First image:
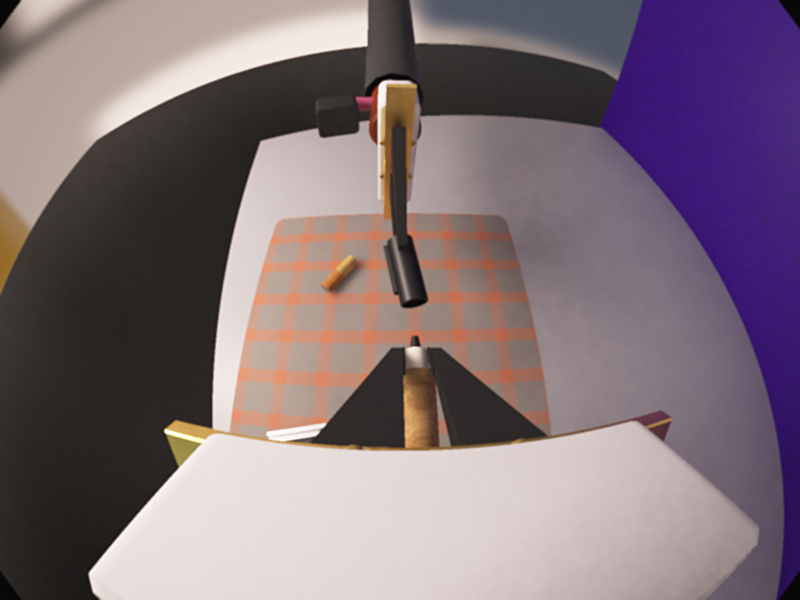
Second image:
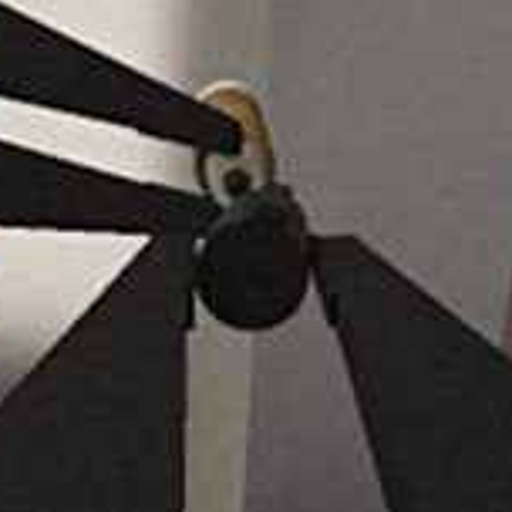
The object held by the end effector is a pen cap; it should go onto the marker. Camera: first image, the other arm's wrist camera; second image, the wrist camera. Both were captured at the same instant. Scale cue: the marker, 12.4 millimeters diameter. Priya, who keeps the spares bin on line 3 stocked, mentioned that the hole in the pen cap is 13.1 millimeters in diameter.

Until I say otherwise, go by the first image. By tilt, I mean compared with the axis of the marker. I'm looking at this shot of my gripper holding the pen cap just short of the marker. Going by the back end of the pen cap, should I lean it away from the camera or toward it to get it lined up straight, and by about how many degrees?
Away from the camera, 7.3°
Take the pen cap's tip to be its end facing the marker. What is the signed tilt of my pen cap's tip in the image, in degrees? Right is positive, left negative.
9.1°
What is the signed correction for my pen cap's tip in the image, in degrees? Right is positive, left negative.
-9.1°
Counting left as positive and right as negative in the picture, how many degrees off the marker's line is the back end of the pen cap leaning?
9.1°
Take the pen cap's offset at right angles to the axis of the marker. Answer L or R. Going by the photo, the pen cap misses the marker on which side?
R
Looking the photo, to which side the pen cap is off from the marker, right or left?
Right
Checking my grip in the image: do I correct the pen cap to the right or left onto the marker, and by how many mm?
Left, 1 mm
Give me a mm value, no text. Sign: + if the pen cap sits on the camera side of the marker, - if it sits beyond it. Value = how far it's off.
-4
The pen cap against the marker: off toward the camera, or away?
away
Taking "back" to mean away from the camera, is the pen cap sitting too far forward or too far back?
too far back
